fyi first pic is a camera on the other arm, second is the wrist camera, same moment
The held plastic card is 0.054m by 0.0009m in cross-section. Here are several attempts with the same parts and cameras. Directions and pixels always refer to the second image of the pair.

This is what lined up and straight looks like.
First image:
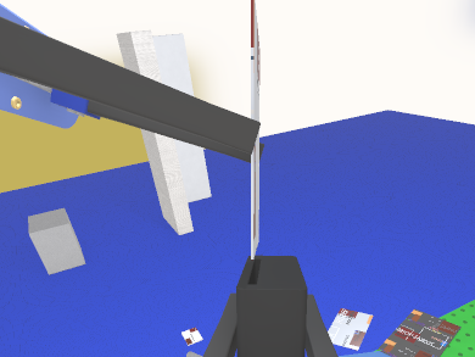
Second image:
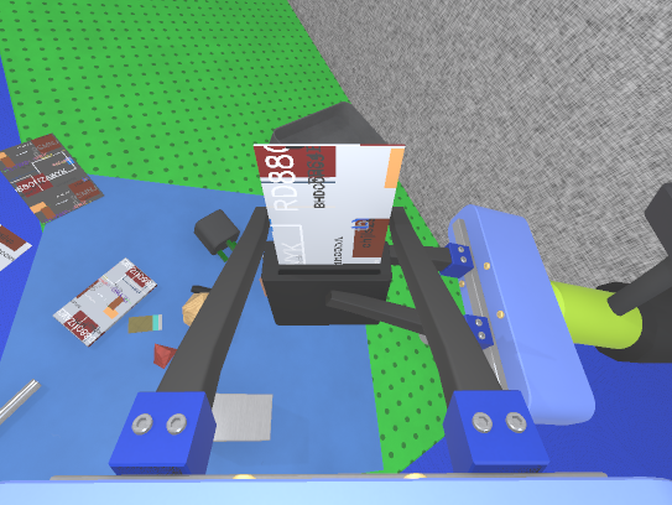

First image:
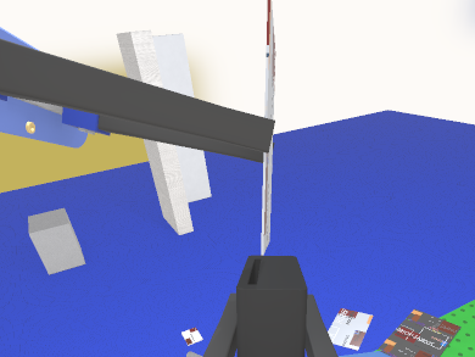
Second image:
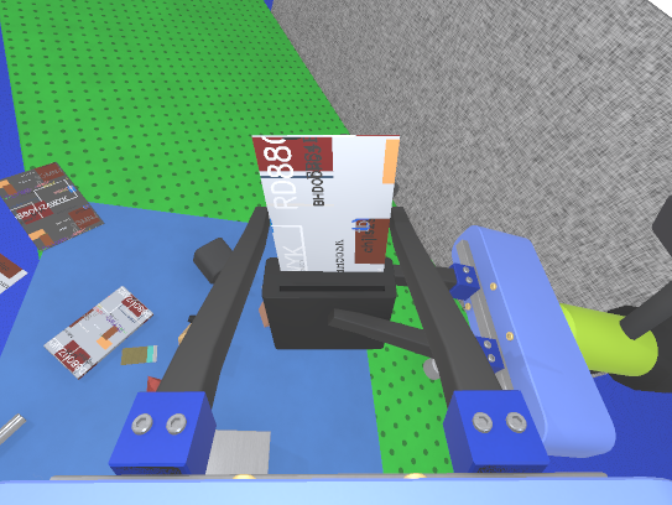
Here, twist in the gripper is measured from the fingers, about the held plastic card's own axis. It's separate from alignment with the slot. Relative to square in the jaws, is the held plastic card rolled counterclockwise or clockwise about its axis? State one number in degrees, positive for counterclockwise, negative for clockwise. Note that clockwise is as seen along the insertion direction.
-2
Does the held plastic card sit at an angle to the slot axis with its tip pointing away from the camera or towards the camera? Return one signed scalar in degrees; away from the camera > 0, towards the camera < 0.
-1
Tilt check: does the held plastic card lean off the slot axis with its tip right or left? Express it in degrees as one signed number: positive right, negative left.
2
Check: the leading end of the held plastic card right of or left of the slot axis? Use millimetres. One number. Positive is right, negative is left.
0
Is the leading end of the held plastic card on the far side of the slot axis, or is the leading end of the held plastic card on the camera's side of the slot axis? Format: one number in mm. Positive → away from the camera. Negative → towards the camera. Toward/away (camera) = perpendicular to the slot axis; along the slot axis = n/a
5

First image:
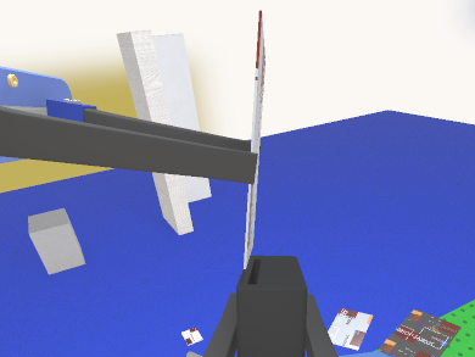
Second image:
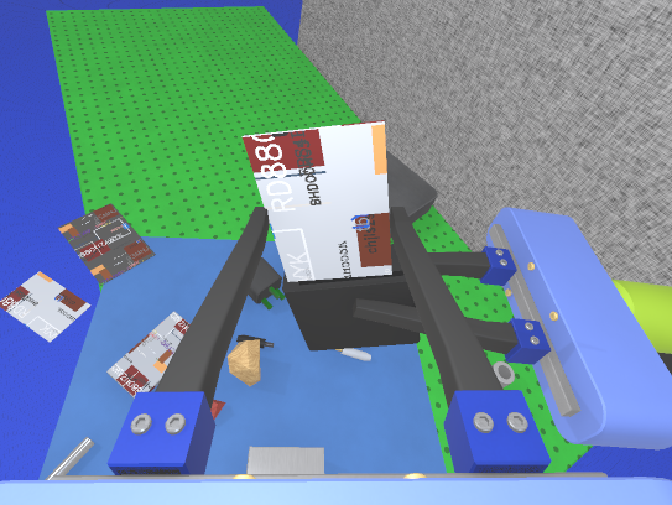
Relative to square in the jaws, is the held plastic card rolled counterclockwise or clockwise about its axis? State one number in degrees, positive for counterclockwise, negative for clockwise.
-1
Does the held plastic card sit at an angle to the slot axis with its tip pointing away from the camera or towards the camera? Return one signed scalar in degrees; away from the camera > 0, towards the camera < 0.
-3
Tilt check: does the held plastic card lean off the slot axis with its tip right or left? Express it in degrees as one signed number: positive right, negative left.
-3
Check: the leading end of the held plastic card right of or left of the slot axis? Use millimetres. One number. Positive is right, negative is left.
-6
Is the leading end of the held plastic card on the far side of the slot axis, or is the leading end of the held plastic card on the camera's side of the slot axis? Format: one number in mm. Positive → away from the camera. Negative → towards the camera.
-2

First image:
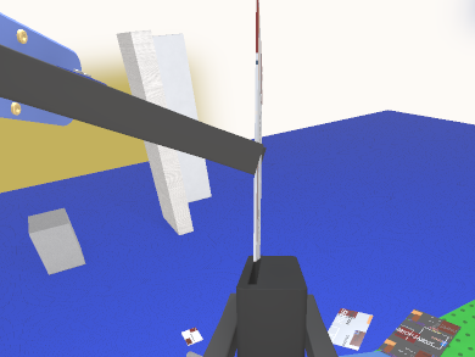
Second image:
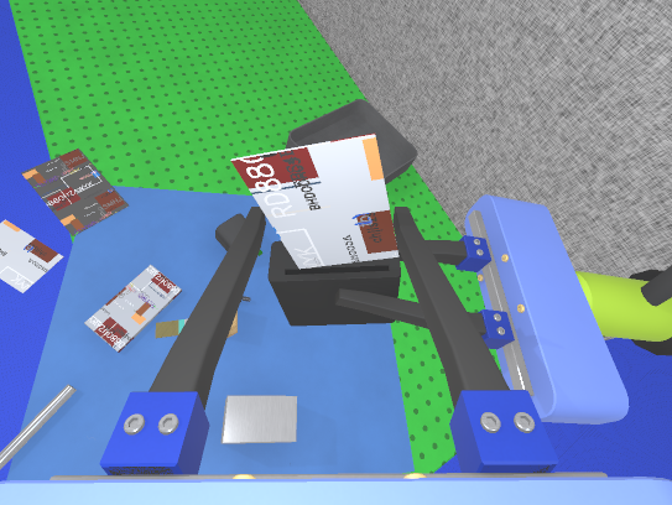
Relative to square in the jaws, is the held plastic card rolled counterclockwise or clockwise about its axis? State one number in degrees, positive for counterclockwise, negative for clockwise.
0
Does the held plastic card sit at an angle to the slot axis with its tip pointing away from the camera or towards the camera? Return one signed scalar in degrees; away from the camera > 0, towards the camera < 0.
-1
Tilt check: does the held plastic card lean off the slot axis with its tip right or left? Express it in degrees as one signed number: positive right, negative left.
9
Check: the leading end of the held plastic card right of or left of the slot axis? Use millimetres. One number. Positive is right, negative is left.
7
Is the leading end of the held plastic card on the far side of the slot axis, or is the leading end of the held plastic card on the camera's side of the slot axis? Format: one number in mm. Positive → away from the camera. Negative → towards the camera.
0
